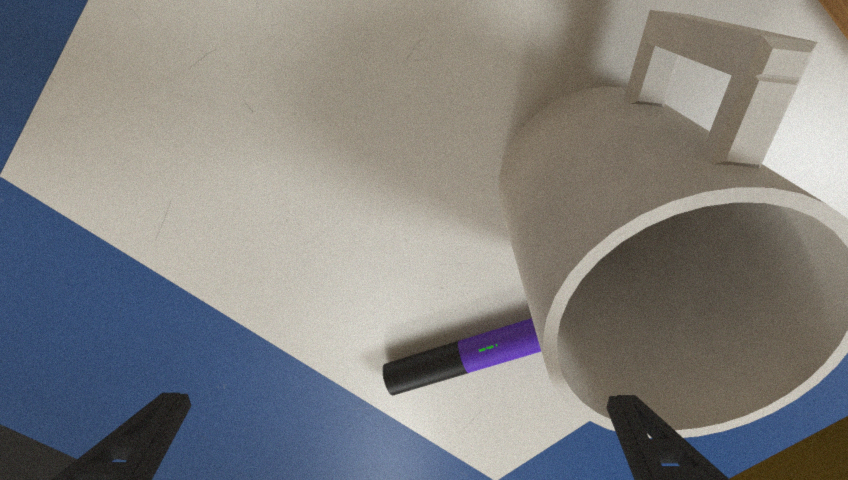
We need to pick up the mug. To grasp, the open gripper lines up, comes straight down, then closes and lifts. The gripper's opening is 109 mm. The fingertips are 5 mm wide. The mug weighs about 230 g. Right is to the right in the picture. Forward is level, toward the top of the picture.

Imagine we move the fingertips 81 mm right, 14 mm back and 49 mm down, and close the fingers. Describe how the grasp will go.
It slips out as the fingers close.

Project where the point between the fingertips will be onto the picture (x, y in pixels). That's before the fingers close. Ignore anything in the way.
(631, 325)
